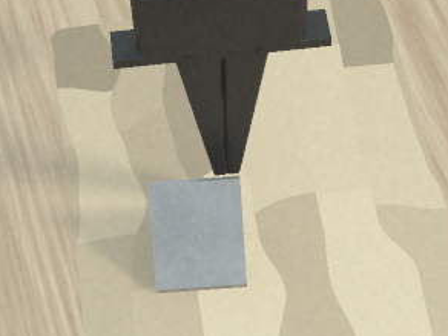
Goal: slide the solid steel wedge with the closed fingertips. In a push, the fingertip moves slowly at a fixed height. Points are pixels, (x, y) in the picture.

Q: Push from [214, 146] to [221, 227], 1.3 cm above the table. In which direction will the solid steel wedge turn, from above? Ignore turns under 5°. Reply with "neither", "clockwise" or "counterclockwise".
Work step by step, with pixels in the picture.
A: In the picture, it goes mostly down.
The center of mass is at [197, 232].
The push's line passes right of the center of mass.
Pushing down, right of the center of mass, turns it clockwise.
Answer: clockwise
